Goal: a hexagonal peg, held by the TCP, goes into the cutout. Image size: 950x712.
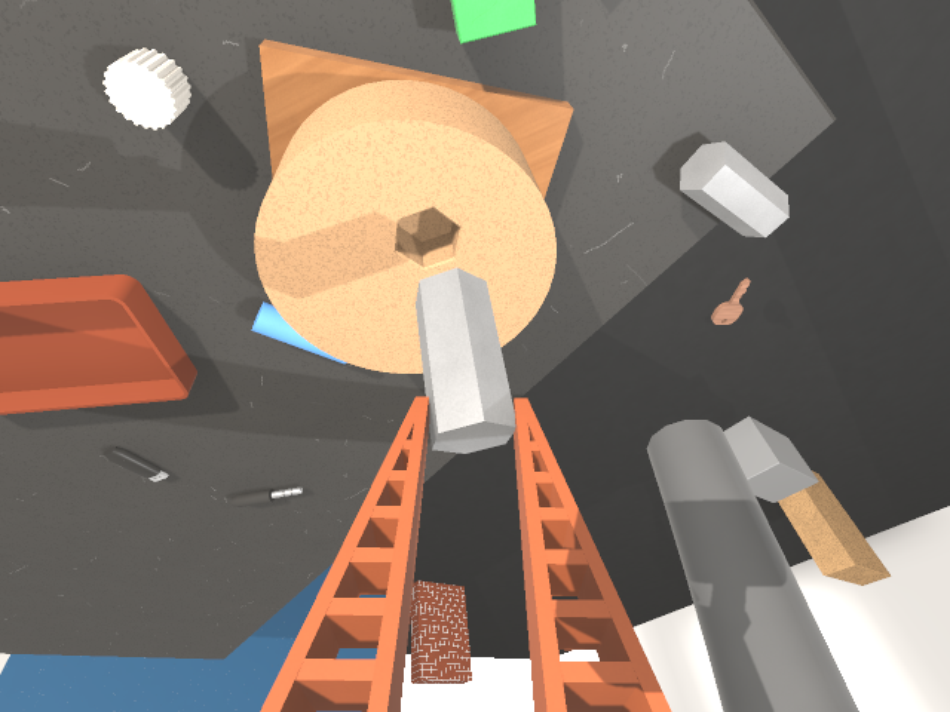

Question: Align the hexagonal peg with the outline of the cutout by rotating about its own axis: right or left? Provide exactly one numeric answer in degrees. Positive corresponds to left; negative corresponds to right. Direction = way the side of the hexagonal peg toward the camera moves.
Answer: -2
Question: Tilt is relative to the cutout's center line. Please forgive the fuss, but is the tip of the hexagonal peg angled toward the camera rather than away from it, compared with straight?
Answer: Yes
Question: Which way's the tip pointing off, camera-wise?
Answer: Toward the camera.
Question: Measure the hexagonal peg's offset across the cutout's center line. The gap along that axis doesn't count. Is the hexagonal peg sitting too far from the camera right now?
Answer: Yes
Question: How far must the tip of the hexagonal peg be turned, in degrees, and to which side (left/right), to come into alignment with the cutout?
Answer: 3 degrees, right
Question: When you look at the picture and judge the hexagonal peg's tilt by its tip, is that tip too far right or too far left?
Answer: The tip is too far left.
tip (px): (450, 293)
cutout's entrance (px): (428, 240)
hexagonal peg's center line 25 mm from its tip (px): (459, 347)
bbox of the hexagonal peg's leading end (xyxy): [415, 269, 485, 314]
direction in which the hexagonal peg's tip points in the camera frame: [-0.16, -0.86, 0.49]
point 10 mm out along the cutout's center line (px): (429, 252)
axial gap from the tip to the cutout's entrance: 37.1 mm
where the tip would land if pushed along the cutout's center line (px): (444, 242)
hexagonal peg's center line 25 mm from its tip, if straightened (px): (455, 336)
